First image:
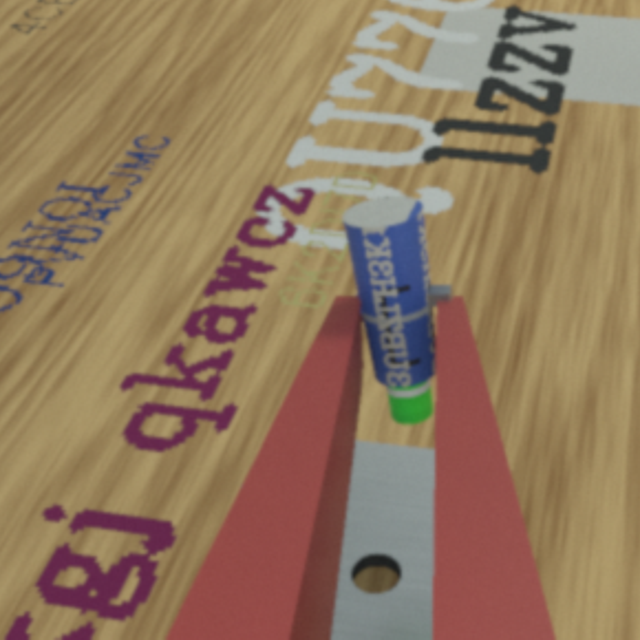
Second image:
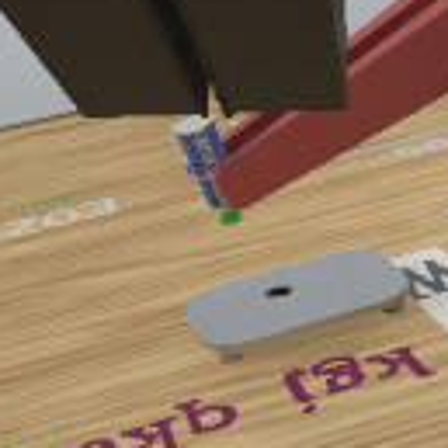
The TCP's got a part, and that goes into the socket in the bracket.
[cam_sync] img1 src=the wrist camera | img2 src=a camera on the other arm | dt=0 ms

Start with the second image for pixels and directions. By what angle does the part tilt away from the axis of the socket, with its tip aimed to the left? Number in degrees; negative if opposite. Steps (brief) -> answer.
Tip at (231, 218)
20 mm back along its center line: (201, 145)
If it were straight, that would be at (213, 136)
The difference has a component of 13.3 px to the left
At about 4.53 px/mm, that's 13.3 / 4.53 = 2.9 mm
Its upper end leans asin(2.9 / 20) = 8° that way, so its tip points to the right
=> -8

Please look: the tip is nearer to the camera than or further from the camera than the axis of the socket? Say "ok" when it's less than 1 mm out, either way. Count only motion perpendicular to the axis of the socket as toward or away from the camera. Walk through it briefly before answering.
The second image: tip at (231, 218), socket at (278, 292)
The first image: tip at (412, 413), socket at (376, 573)
Let g be the gap along the axis, d the offset away from the second image's camera, and s the offset to the right in the second image
s ≈ -7.3 mm
In the second image it looks 18.7 mm out along the axis: 0.92 g + 0.4 d + 0.01 s = 18.7
In the first image it looks 4.9 mm across the axis (right is positive): 0.91 d - 0.41 s = 4.9
Solving: g = 19.5 mm, d = 2.1 mm
=> further

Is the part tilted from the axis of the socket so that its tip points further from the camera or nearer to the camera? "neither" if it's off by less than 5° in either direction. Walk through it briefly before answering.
If it were straight, the part would be seen about 71° from end-on
It's seen about 60° from end-on
Its upper end leans 71 - 60 = 11° nearer to the camera, so its tip points further from the camera
=> further
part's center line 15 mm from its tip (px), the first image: (395, 298)
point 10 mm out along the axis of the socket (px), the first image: (374, 512)
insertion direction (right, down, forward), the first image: [0.00, 0.90, 0.43]
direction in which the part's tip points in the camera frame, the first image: [0.13, 0.96, 0.24]
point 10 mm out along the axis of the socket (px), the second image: (270, 253)
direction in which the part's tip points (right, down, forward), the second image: [0.26, 0.79, 0.56]
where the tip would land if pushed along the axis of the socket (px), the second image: (247, 294)
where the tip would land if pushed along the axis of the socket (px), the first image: (414, 534)
